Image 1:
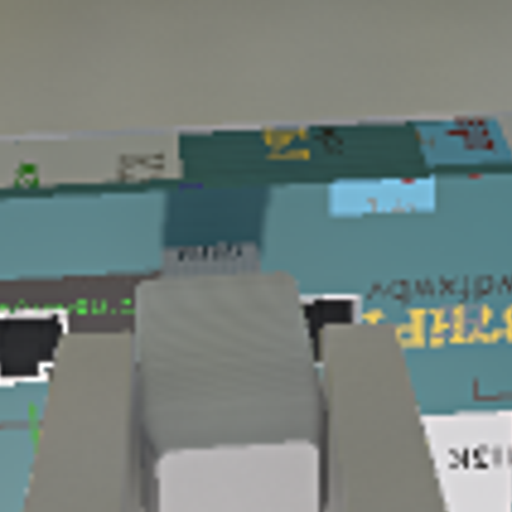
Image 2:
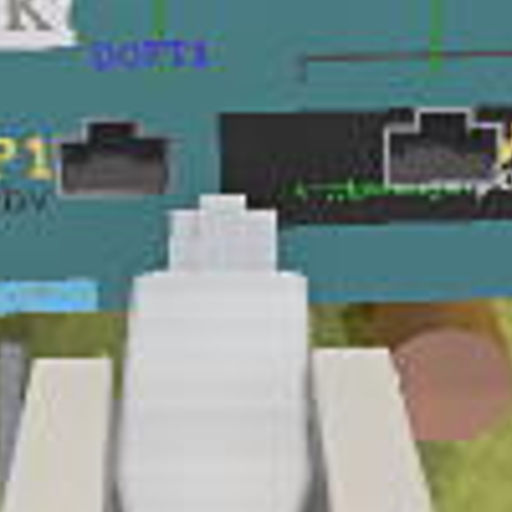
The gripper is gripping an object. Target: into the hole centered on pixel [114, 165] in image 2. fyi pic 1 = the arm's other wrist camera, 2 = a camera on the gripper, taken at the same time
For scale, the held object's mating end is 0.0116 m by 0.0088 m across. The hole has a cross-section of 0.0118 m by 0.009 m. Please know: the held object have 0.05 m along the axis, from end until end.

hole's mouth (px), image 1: (307, 324)
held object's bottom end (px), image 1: (209, 269)
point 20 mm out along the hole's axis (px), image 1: (322, 416)
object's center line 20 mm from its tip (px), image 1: (219, 347)
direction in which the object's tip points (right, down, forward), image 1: [-0.10, -0.38, 0.92]
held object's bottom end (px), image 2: (224, 232)
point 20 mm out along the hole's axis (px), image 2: (104, 268)
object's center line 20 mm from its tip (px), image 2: (220, 349)
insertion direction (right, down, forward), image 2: [-0.02, -0.53, 0.85]
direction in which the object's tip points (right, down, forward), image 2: [0.01, -0.58, 0.81]
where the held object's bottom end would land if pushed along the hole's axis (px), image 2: (224, 230)
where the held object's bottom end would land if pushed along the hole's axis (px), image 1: (209, 267)
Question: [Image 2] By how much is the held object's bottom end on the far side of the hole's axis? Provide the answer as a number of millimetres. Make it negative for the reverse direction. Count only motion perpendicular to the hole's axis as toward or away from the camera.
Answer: 8.0
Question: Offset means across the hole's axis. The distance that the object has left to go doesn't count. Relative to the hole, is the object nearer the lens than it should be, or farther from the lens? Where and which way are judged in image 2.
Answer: Farther
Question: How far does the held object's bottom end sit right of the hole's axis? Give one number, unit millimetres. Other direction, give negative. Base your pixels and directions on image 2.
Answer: 12.7
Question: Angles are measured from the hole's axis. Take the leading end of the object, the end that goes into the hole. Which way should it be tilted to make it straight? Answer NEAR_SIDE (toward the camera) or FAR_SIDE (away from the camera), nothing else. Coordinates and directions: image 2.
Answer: FAR_SIDE
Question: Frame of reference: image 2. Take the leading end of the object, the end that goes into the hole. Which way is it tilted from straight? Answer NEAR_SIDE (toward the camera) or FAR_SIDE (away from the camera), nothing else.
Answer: NEAR_SIDE
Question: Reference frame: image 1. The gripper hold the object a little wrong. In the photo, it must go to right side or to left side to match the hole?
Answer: Right side
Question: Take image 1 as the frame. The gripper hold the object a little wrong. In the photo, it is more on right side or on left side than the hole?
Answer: Left side
